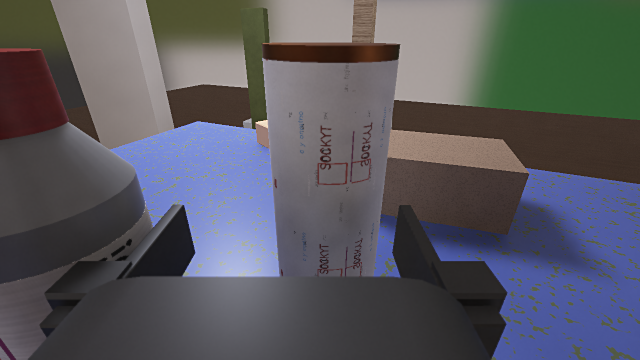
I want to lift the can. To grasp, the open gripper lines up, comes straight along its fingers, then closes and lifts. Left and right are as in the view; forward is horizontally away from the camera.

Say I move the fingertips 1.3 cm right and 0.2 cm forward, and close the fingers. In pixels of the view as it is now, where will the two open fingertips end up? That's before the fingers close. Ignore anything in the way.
[223, 227] and [426, 227]

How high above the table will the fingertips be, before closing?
6.7 cm

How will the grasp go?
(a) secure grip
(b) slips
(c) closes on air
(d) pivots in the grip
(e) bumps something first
c

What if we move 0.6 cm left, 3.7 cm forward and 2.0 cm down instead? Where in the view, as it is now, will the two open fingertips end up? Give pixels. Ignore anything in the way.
[213, 219] and [363, 219]
